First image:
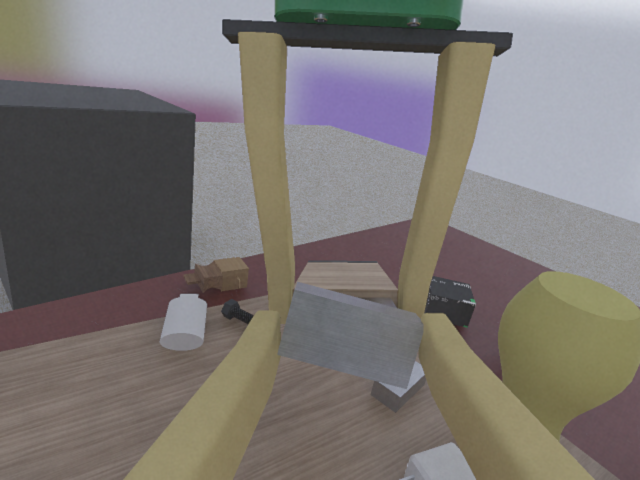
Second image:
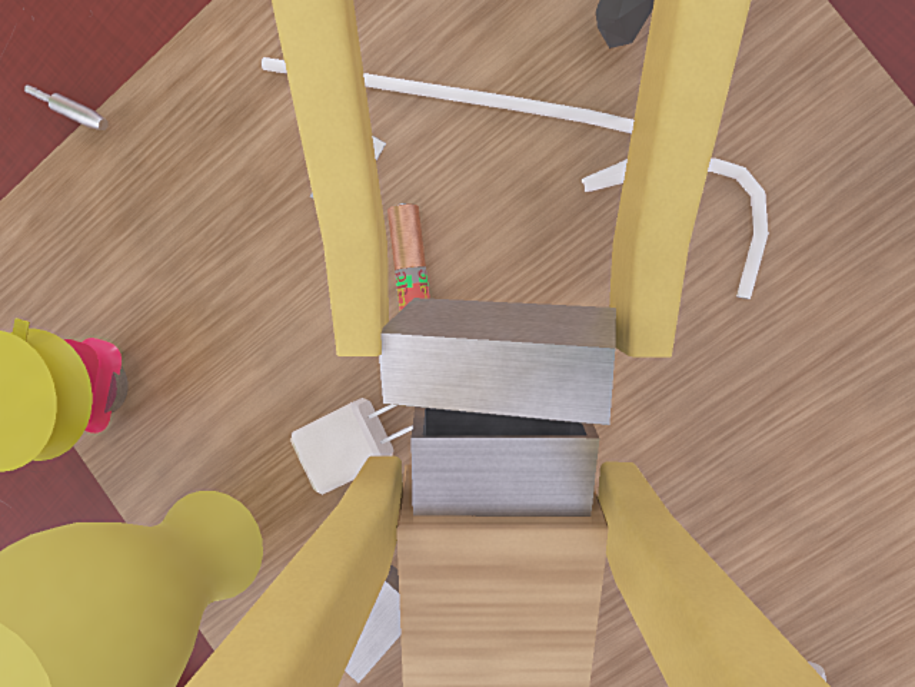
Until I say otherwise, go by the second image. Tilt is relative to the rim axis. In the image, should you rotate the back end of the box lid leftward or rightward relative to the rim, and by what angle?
Rightward, 2°

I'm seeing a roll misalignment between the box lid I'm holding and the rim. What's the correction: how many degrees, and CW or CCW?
15° CCW

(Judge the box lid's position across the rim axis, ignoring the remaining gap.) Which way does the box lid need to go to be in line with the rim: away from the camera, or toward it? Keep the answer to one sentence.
It needs to go away from the camera.

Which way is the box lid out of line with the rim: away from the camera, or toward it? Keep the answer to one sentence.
It is out of line toward the camera.

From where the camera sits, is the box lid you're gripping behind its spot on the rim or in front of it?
In front

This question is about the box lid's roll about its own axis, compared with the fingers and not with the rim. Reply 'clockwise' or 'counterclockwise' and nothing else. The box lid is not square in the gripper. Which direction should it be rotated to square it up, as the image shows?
counterclockwise

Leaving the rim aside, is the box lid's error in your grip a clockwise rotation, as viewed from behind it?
Yes

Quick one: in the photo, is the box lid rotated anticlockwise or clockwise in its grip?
It's rotated clockwise in its grip.
